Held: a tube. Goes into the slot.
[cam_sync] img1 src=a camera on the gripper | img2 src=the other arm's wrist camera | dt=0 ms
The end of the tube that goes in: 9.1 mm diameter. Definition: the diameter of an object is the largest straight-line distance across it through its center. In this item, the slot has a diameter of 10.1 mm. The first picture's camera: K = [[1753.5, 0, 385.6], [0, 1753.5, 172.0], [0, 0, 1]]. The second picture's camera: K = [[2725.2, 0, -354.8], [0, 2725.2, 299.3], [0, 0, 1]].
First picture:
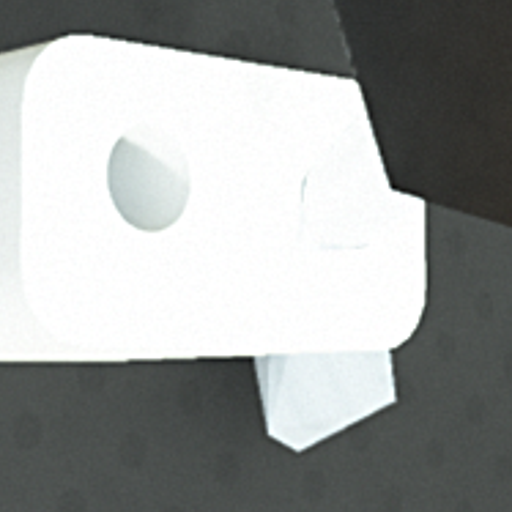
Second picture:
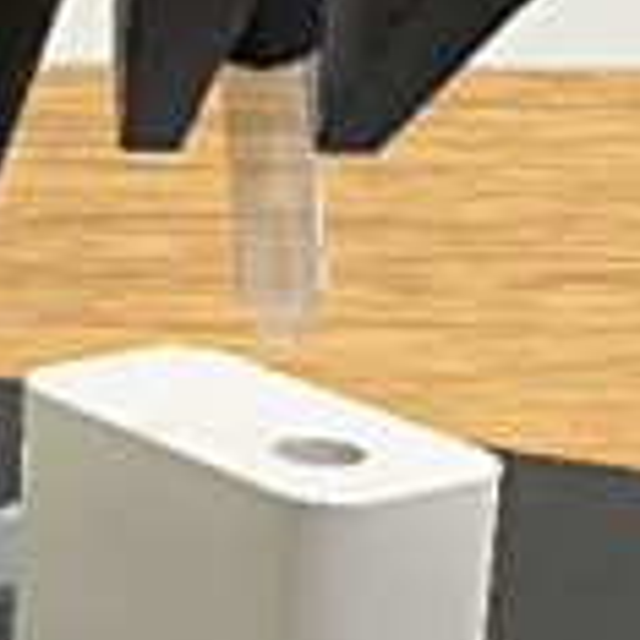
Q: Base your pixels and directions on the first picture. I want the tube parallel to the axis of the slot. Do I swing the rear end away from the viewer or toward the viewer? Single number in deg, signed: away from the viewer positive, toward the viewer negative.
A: 13
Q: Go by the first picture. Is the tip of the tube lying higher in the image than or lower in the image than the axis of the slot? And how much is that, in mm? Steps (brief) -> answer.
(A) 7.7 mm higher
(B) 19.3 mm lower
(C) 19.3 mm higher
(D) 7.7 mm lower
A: Tip at (306, 243), slot at (149, 178)
Gap along the axis ≈ 7.5 mm
Pushed straight in, it lands at (251, 249)
Its miss has a component of 82.4 px toward the bottom of the picture
Scale that way ≈ 10.74 px/mm
Offset = 82.4 / 10.74 = 7.7 mm
So: D
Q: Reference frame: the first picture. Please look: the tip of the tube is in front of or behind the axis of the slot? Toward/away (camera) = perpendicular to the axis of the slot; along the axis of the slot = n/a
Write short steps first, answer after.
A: The first picture: tip at (306, 243), slot at (149, 178)
The second picture: tip at (282, 342), slot at (318, 451)
Let g be the gap along the axis, d the offset away from the first picture's camera, and s the offset downward in the first picture
s ≈ 7.7 mm
In the first picture it looks 13.4 mm out along the axis: 0.64 g + 0.77 d - 0.03 s = 13.4
In the second picture it looks 11.1 mm out along the axis: 0.95 g + 0.18 d + 0.24 s = 11.1
Solving: g = 7.6 mm, d = 11.4 mm
So: Behind
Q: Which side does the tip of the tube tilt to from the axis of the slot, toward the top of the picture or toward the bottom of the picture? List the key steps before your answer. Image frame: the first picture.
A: Tip at (306, 243)
10 mm back along its center line: (355, 193)
If it were straight, that would be at (385, 235)
The difference has a component of 45.8 px toward the top of the picture
At about 11.3 px/mm, that's 45.8 / 11.3 = 4.1 mm
Its rear end leans asin(4.1 / 10) = 24° that way, so its tip points toward the bottom of the picture
So: Down
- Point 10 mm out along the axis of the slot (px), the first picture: (222, 167)
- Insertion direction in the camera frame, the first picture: [-0.73, 0.10, 0.68]
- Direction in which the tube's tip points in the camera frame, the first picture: [-0.47, 0.47, 0.75]
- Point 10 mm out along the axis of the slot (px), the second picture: (326, 357)
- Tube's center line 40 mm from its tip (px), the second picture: (266, 32)
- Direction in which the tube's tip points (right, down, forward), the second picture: [0.19, 0.76, 0.63]
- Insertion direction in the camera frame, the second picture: [-0.01, 0.96, 0.26]
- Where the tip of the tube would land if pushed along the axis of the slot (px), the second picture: (277, 410)
